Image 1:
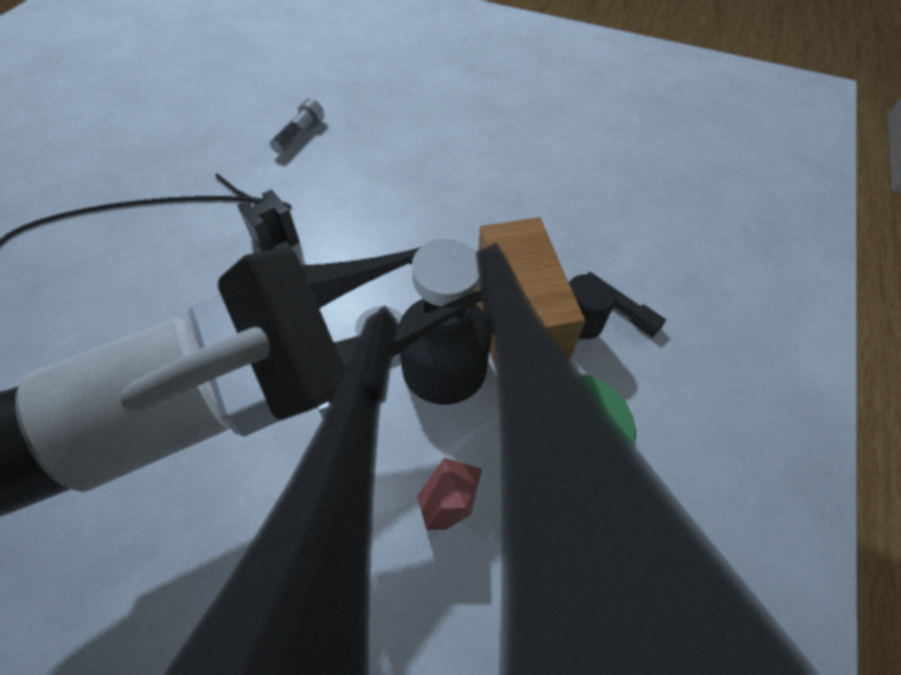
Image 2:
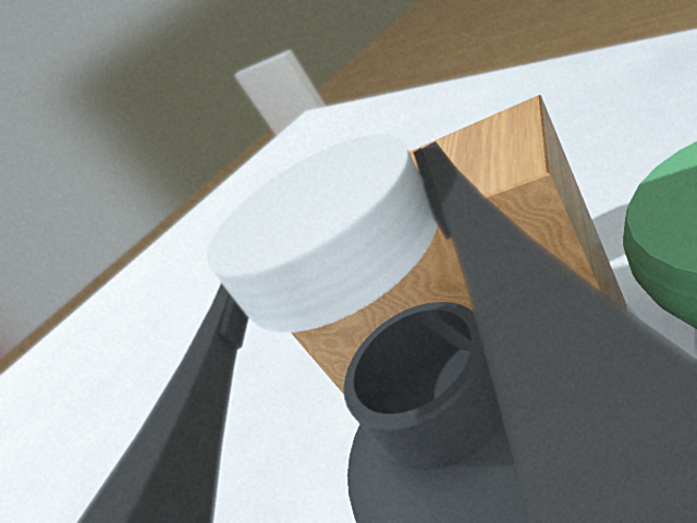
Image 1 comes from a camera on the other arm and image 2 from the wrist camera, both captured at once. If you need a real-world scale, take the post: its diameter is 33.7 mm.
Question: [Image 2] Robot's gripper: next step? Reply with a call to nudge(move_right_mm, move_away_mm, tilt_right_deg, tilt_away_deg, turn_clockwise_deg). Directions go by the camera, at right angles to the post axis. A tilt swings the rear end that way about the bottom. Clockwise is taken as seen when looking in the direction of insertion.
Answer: nudge(-0.6, -0.4, -3, 1, 0)
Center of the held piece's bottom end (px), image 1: [445, 278]
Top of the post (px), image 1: [444, 307]
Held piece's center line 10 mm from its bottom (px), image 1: [446, 268]
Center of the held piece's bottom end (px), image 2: [338, 254]
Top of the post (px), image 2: [409, 358]
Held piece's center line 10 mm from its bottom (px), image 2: [311, 212]
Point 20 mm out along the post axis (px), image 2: [361, 291]
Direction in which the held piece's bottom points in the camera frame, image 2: [0.46, 0.75, 0.48]
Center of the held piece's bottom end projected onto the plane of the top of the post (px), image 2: [411, 355]
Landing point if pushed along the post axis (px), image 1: [445, 307]
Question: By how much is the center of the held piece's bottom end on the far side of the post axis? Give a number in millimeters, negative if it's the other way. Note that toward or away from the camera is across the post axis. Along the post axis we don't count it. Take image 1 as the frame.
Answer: -0.1
